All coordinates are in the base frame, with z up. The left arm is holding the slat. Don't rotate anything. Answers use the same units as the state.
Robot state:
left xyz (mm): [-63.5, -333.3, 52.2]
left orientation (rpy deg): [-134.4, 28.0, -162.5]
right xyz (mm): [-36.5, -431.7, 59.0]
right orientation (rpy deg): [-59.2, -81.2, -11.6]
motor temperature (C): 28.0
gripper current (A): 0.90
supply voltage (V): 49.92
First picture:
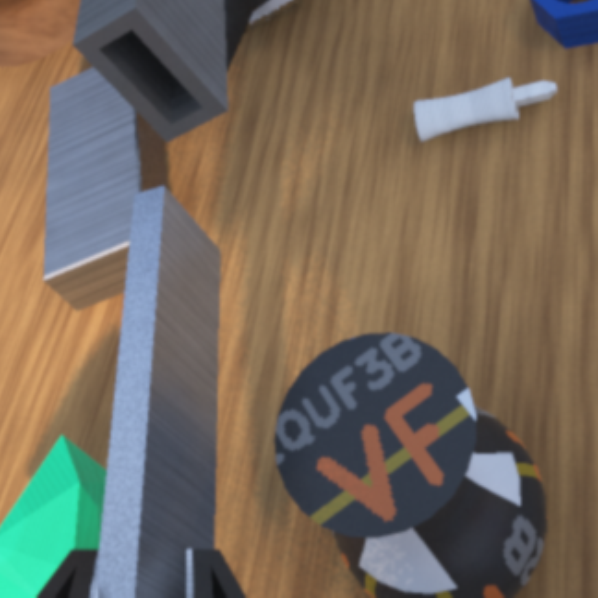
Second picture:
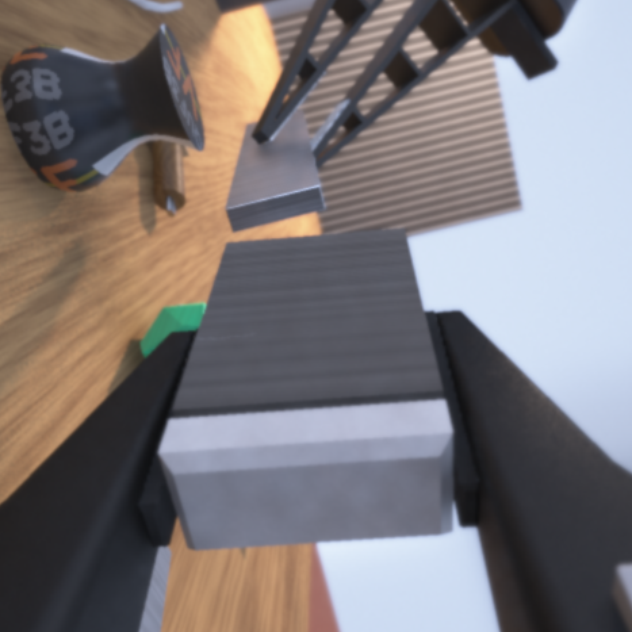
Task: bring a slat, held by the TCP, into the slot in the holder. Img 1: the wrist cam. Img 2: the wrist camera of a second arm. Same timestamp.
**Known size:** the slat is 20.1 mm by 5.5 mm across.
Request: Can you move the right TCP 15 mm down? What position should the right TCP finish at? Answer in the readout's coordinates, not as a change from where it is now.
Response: [-36.5, -431.7, 44.0]
